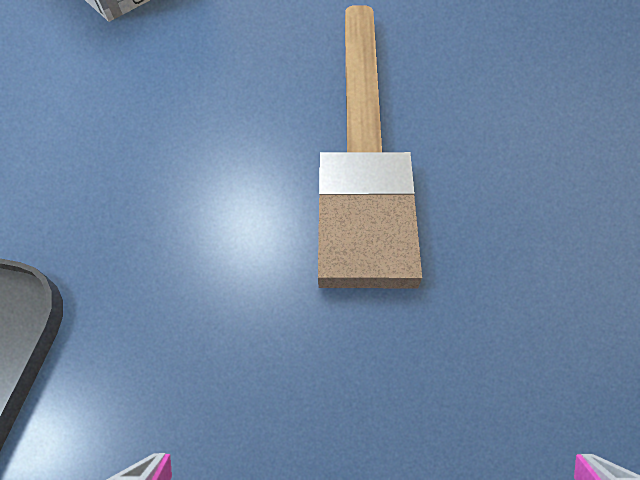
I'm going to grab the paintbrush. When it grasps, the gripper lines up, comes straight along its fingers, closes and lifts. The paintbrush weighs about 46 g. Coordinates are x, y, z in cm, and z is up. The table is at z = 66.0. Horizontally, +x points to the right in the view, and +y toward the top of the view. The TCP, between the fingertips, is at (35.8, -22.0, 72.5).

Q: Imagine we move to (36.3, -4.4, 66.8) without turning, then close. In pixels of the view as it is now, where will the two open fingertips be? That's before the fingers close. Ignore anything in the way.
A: (259, 124) and (456, 121)

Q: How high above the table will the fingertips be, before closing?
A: 0.8 cm

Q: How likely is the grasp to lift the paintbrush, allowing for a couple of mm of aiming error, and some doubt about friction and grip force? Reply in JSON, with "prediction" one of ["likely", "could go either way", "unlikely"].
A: {"prediction": "likely"}

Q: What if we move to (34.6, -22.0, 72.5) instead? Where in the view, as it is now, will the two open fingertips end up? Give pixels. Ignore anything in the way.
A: (128, 464) and (529, 465)

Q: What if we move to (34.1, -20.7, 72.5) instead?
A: (120, 413) and (501, 413)
